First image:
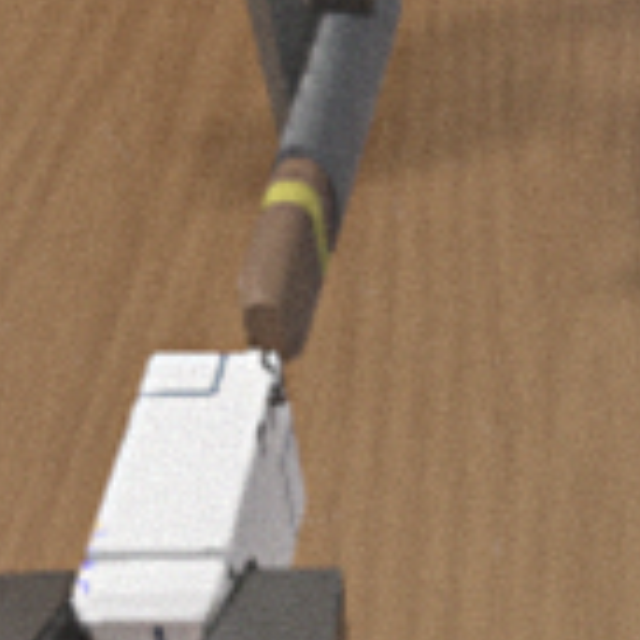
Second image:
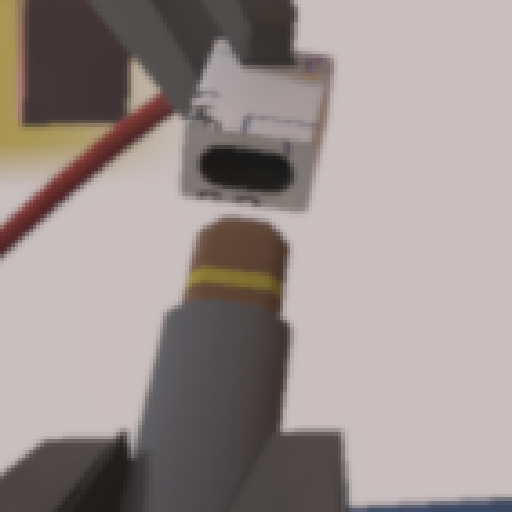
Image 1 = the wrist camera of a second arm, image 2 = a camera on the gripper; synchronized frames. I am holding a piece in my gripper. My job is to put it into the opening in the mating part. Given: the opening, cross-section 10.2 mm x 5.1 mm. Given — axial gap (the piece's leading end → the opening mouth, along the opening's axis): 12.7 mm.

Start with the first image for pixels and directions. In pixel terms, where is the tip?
[264, 337]
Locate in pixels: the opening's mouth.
[230, 432]
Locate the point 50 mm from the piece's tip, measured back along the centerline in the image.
[362, 22]
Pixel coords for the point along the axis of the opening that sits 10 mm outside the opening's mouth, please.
[254, 342]
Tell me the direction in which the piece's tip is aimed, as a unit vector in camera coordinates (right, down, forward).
[0.01, 0.55, -0.83]
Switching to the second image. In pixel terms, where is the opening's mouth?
[246, 169]
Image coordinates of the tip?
[245, 229]
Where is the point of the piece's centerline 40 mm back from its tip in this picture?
[204, 467]
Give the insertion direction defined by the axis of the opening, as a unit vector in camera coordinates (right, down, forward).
[-0.05, -0.51, 0.86]
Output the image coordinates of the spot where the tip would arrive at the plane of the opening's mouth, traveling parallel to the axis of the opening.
[261, 172]
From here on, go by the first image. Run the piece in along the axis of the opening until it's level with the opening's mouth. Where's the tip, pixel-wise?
[234, 449]
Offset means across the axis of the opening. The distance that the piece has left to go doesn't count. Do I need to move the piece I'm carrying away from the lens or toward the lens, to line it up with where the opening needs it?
I need to move it toward the lens.
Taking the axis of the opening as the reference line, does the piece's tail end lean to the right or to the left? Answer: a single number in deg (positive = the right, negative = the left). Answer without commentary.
1.3
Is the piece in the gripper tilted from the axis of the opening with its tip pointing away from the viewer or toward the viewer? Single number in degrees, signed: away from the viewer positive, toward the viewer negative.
-2.6
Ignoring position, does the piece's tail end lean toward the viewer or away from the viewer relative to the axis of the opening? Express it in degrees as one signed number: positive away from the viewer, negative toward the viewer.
2.6
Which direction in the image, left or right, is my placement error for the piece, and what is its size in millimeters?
Right, 0.6 mm
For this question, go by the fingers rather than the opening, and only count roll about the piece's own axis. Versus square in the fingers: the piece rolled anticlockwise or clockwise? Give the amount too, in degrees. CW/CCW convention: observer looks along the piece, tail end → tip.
clockwise, 13.6°
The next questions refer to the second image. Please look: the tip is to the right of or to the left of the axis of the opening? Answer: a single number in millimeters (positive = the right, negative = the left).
1.6
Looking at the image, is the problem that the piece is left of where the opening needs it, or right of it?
It's right of it.
